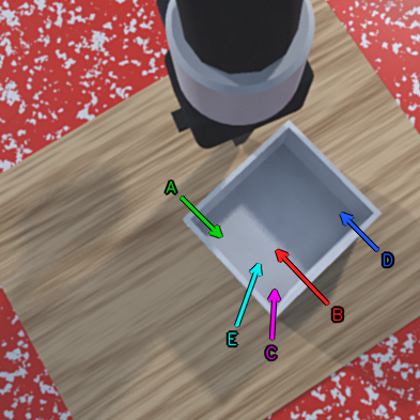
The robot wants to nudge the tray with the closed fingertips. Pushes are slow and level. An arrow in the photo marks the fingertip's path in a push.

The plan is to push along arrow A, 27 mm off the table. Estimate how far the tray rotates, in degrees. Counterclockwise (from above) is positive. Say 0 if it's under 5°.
19
